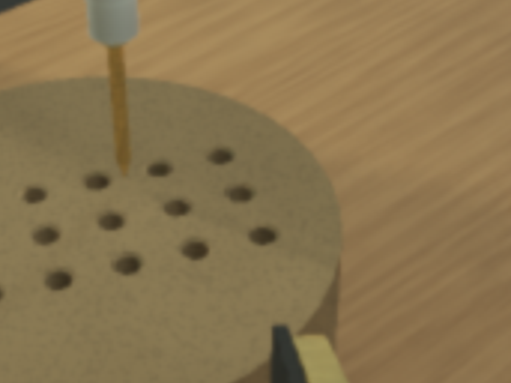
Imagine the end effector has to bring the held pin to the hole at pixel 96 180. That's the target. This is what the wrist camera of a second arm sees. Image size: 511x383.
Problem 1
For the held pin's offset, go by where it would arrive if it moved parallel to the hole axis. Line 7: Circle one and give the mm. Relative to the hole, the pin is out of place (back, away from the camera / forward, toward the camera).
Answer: Forward, toward the camera, 2.6 mm

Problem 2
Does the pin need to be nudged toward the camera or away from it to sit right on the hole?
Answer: Away from it

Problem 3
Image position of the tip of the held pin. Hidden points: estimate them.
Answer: (124, 176)

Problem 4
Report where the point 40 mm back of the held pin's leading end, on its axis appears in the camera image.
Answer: (112, 14)

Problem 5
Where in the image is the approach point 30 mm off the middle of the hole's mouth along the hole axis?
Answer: (83, 63)

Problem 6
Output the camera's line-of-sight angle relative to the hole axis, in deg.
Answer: 52 degrees

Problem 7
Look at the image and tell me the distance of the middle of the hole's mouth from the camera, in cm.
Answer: 24.0 cm

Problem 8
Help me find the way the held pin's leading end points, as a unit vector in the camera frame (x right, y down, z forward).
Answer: [0.07, 0.80, 0.60]

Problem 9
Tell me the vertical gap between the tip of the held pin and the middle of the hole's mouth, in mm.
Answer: 2.1 mm

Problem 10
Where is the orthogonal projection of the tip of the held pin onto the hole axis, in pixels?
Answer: (96, 172)

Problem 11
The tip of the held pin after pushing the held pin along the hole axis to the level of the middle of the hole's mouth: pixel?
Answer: (125, 184)

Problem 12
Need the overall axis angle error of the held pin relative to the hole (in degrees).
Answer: 1 degree
